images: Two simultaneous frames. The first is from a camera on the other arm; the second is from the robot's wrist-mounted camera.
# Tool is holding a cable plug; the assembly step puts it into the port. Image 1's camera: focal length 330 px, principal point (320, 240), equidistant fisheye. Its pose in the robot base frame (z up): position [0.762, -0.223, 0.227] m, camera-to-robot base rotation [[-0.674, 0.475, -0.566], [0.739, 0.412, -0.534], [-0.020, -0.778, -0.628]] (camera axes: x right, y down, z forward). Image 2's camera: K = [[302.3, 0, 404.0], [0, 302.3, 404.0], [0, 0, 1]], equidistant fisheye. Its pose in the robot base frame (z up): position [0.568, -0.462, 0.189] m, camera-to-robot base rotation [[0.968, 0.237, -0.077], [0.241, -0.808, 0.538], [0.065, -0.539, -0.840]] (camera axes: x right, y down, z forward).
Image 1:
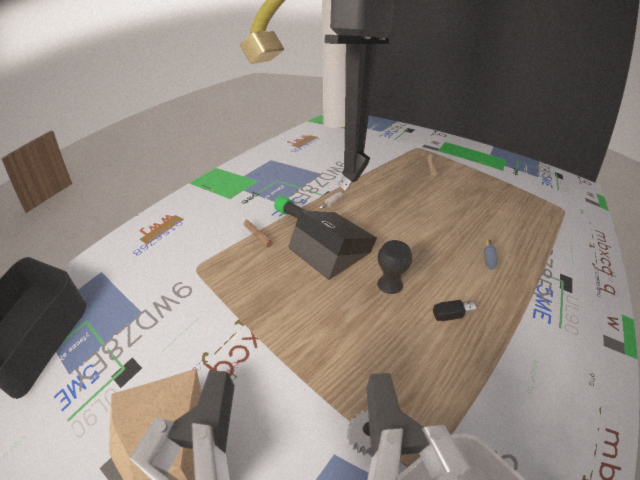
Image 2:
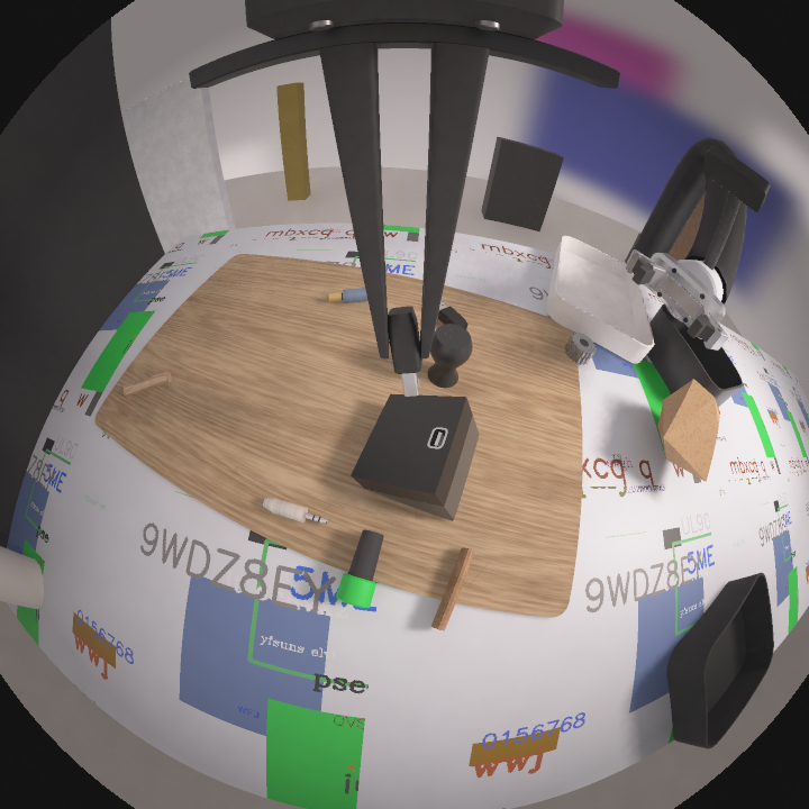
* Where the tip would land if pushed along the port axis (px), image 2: (436, 437)
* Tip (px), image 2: (412, 390)
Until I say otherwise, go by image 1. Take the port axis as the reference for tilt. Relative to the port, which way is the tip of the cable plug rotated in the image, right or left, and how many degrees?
Left, 11 degrees
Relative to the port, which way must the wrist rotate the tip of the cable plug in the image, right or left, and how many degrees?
Right, 11 degrees
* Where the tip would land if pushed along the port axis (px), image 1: (328, 224)
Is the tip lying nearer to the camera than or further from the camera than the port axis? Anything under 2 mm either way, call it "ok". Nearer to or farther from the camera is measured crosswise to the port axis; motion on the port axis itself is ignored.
ok
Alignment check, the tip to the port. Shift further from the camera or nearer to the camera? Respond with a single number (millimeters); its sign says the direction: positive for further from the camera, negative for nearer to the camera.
-0.4
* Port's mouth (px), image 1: (328, 224)
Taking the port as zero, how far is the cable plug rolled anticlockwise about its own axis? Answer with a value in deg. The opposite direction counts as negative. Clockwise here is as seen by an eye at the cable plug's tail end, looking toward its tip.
20
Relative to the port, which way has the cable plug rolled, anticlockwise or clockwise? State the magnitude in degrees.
20° anticlockwise
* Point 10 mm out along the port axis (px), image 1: (331, 214)
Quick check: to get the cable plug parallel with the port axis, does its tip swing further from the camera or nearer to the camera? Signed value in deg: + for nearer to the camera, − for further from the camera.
17
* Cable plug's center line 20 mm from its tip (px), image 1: (353, 169)
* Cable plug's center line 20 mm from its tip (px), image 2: (406, 348)
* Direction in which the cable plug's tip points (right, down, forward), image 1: [-0.45, 0.67, 0.59]
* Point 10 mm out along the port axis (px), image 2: (432, 427)
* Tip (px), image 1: (342, 186)
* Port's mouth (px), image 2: (437, 437)
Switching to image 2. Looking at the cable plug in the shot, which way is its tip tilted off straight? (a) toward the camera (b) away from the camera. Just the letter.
a
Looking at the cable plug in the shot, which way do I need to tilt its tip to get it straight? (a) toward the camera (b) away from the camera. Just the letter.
b
